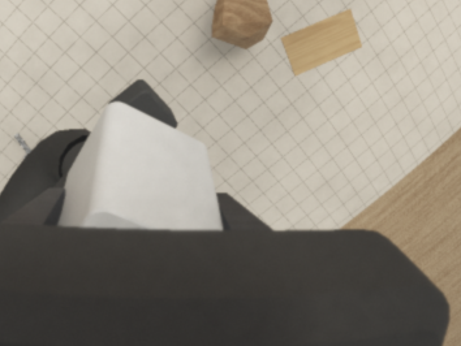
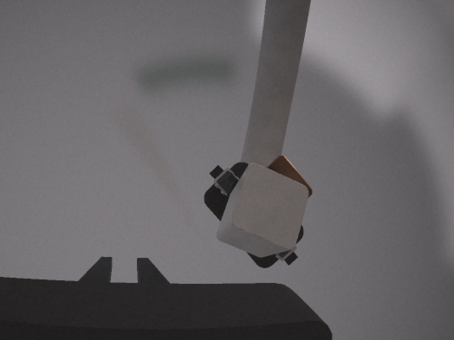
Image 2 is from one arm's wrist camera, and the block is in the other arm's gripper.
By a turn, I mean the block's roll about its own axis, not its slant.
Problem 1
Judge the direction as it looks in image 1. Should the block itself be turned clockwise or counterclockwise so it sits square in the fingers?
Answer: counterclockwise
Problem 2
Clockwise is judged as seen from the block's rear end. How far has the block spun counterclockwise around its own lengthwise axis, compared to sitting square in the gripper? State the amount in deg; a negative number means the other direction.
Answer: -28
